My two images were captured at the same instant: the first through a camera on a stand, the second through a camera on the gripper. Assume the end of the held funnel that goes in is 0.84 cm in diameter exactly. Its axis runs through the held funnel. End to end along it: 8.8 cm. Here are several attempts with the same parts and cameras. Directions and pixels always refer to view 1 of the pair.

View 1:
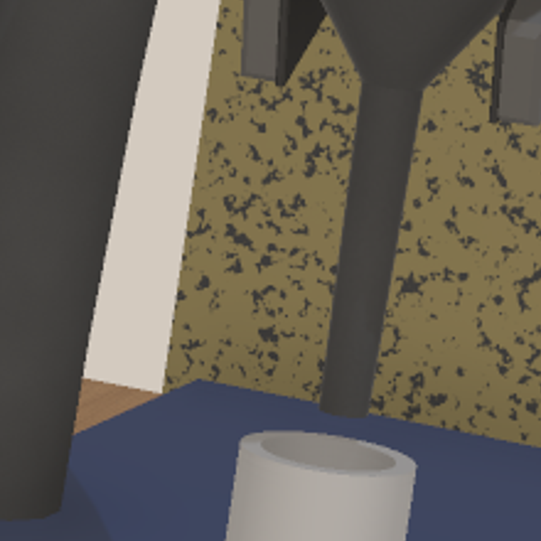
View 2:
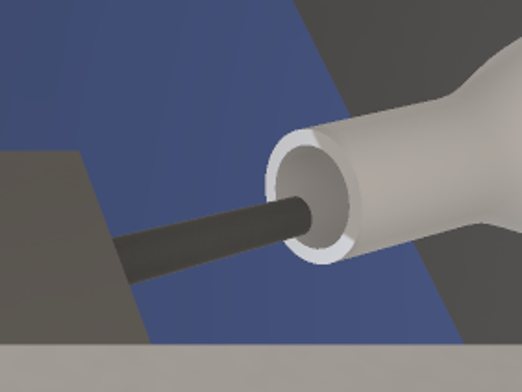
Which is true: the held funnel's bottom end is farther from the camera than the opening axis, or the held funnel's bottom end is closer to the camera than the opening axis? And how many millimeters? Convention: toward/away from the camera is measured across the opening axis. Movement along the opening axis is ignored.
Farther, 3.1 mm
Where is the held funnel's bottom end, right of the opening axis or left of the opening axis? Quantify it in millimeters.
Right, 1.1 mm
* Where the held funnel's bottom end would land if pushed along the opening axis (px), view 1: [337, 449]

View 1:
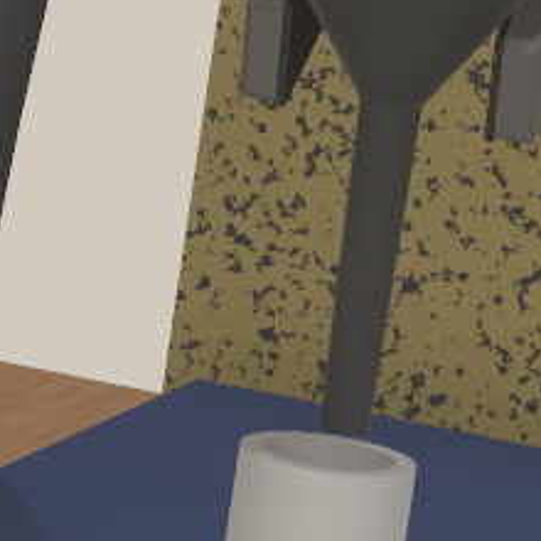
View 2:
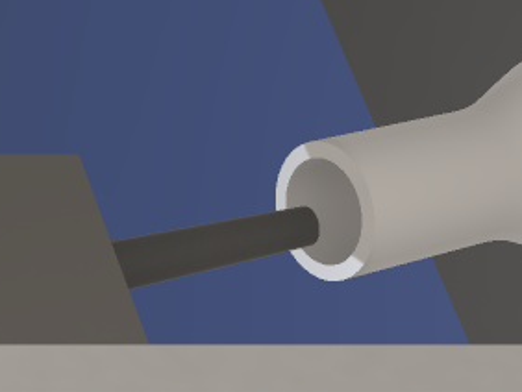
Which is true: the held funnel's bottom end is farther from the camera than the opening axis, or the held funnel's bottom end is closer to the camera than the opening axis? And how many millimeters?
Farther, 0.7 mm
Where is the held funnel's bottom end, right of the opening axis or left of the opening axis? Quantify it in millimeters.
Right, 1.5 mm
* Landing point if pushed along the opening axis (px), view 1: [340, 454]

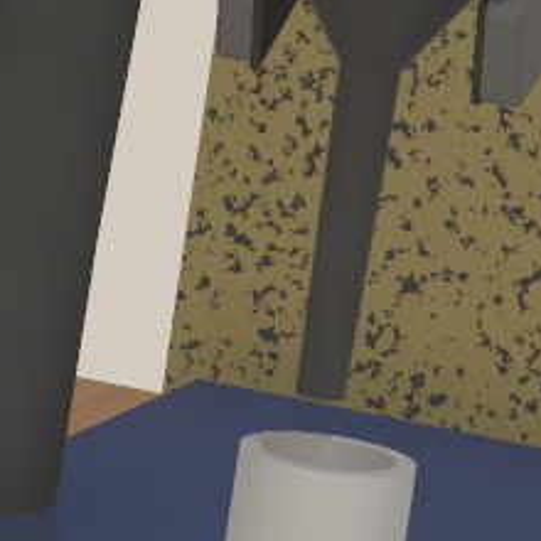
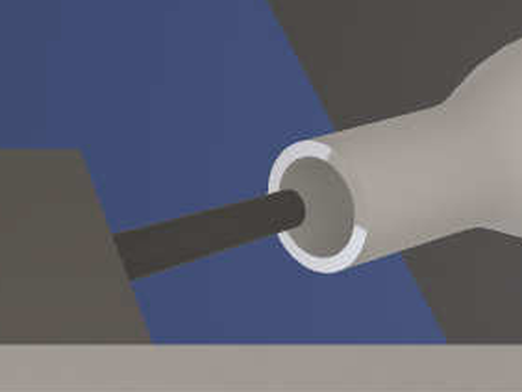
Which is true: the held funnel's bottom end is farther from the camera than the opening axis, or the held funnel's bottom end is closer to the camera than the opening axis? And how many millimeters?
Farther, 2.0 mm
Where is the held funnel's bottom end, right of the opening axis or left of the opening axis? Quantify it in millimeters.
Left, 2.3 mm
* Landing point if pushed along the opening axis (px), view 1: [311, 447]

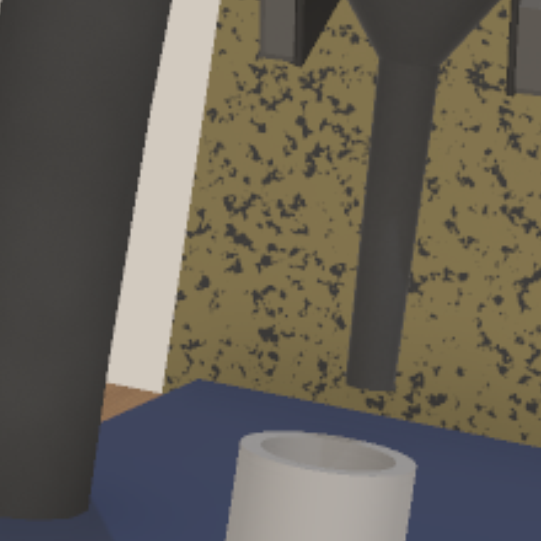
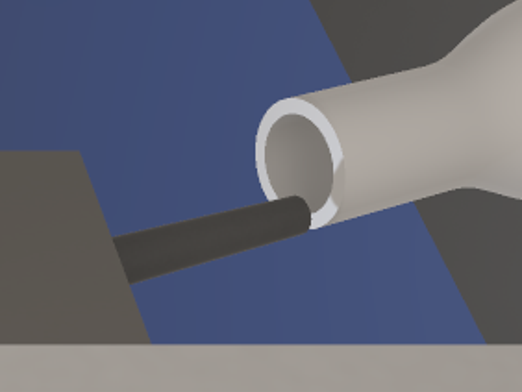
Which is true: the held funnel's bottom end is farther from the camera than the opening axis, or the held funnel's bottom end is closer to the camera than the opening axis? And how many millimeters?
Farther, 10.0 mm
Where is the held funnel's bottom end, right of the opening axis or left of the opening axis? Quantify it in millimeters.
Right, 4.1 mm
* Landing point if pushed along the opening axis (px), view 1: [361, 442]

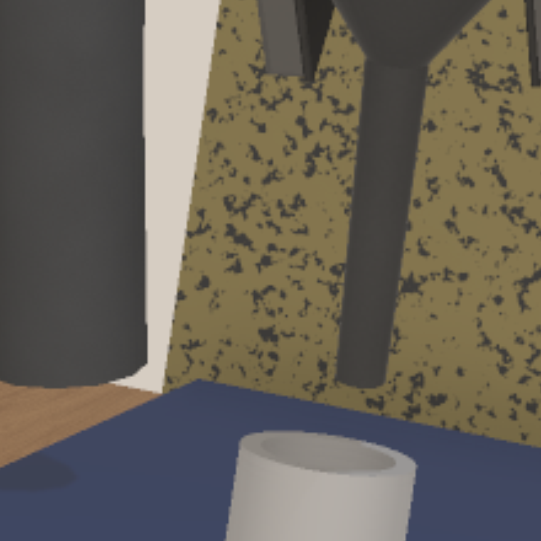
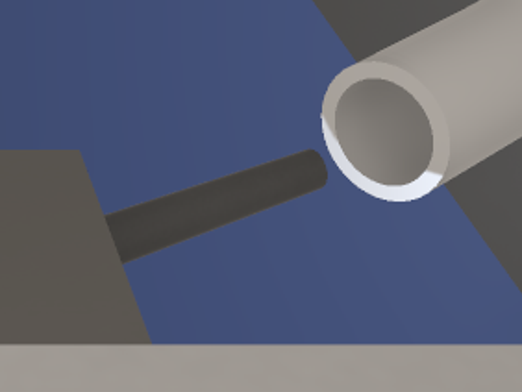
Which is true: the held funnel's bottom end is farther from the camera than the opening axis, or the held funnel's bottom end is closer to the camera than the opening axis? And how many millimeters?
Closer, 3.6 mm
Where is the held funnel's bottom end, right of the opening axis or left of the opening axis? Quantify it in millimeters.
Right, 2.6 mm
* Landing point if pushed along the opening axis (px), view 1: [347, 462]
